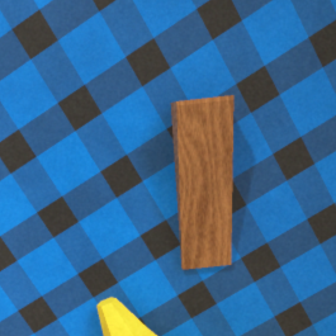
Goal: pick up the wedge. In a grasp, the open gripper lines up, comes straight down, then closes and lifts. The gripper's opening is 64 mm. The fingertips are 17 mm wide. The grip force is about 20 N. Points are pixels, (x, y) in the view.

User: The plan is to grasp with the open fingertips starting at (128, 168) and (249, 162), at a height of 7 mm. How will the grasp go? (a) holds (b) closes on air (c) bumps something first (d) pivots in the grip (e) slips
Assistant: a
